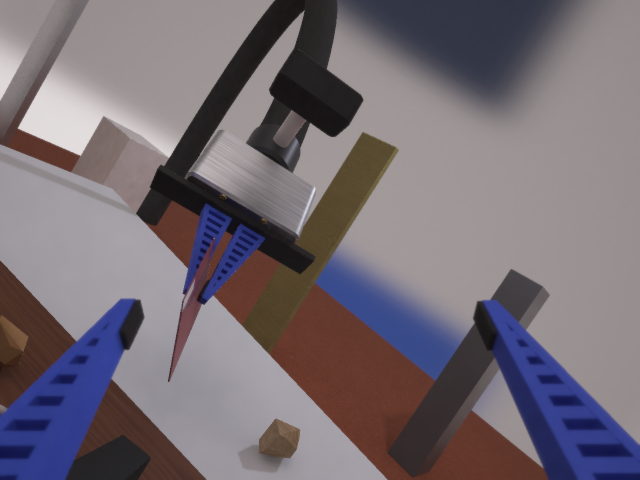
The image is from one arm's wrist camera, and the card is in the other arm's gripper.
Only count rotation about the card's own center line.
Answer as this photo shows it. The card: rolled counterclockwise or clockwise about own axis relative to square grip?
Counterclockwise
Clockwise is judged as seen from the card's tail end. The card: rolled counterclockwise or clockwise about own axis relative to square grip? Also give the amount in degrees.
Clockwise, 18°
